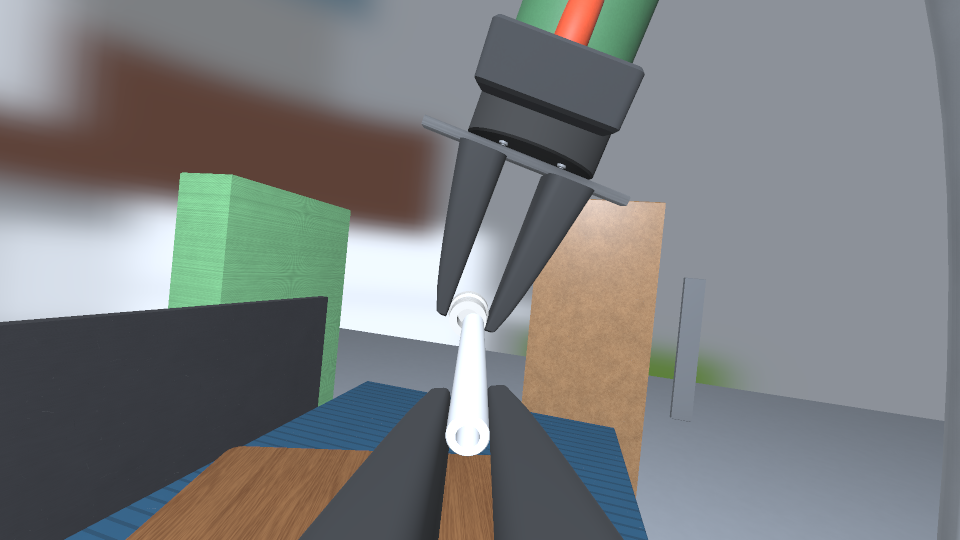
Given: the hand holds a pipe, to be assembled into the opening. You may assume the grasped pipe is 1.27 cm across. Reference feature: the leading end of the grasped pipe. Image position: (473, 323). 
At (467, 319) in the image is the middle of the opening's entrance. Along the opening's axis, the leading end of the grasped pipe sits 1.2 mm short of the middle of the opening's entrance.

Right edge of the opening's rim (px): (478, 320)
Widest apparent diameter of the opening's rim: 22 px
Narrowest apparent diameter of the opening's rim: 21 px
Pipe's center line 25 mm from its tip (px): (472, 338)
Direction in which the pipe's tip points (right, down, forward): [0.00, -0.14, 0.99]
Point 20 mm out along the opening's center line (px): (466, 330)
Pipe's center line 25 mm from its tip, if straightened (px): (472, 338)
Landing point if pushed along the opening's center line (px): (473, 323)
